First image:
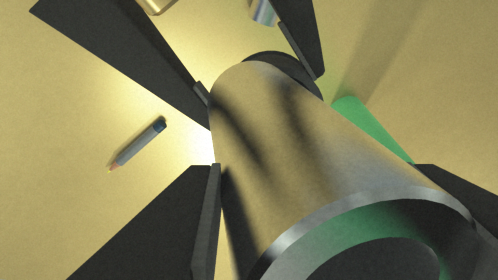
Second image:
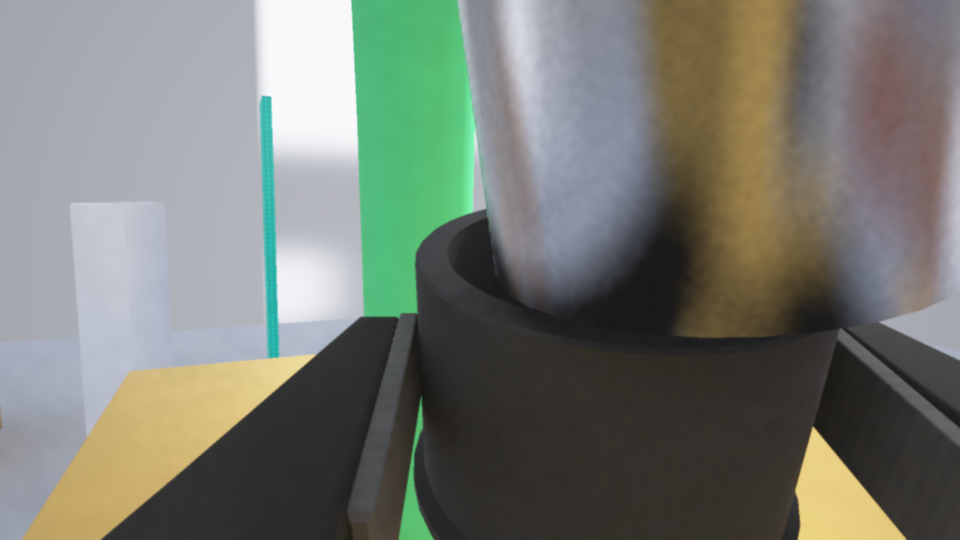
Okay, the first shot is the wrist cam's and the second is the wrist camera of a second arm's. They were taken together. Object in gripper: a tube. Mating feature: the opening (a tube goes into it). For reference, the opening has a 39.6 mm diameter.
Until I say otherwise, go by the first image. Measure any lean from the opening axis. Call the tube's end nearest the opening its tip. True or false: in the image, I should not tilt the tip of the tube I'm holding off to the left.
True
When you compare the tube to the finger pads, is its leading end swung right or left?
left
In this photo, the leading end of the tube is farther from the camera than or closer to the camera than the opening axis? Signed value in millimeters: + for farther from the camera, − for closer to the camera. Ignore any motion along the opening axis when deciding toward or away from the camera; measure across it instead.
-9
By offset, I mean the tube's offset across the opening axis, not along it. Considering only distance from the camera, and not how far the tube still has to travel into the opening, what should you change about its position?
Move it farther from the camera
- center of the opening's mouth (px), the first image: x=274, y=116
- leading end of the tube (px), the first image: x=251, y=105
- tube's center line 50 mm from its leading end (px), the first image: x=284, y=159
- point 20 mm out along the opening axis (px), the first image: x=279, y=134
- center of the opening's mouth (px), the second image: x=615, y=249
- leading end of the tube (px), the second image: x=701, y=246
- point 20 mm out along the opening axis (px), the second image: x=632, y=68
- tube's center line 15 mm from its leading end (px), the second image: x=697, y=81
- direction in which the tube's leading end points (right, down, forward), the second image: [0.14, 0.94, 0.30]
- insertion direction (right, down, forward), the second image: [0.00, 0.93, 0.38]
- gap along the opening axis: 5 mm
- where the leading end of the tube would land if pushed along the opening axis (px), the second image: x=694, y=290
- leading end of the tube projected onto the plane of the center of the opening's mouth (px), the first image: x=251, y=102
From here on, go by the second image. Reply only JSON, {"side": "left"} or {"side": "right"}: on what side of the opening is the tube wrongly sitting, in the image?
{"side": "right"}
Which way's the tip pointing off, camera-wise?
Toward the camera.
